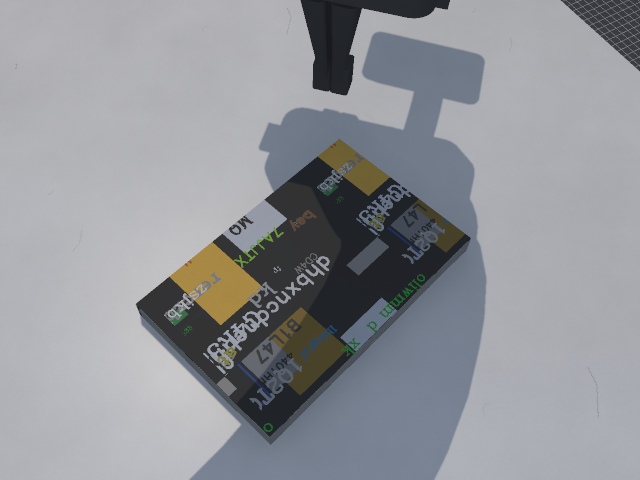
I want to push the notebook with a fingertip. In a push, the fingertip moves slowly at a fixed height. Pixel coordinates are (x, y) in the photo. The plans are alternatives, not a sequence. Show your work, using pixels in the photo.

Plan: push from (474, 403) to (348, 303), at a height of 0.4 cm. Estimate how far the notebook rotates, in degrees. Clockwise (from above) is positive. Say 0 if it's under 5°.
Center of mass: (308, 275)
Looking along the push, its line passes 0.2 cm right of the center of mass.
That leaves almost no lever to turn it.
Answer: 0

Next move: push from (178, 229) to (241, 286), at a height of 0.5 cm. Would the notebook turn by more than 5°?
Center of mass: (308, 275)
Looking along the push, its line passes 2.5 cm right of the center of mass.
Pushing on the right turns it counterclockwise.
Answer: Yes

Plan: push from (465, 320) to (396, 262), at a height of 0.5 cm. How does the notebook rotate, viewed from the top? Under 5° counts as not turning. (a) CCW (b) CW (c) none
Center of mass: (308, 275)
Looking along the push, its line passes 3.5 cm right of the center of mass.
Pushing on the right turns it counterclockwise.
Answer: a
